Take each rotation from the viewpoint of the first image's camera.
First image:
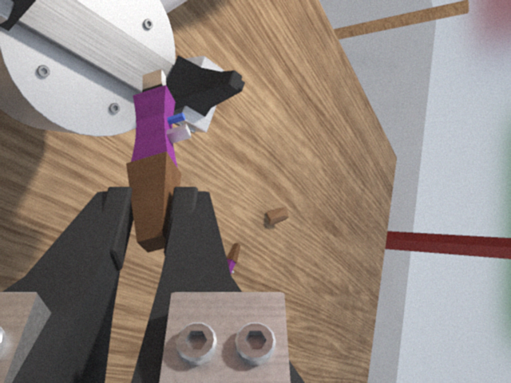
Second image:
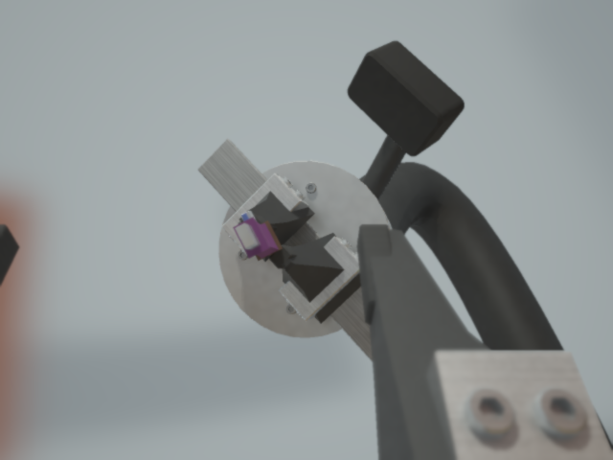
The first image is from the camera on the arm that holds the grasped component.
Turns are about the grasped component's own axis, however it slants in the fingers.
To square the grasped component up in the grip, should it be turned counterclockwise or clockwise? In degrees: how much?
clockwise, 16°
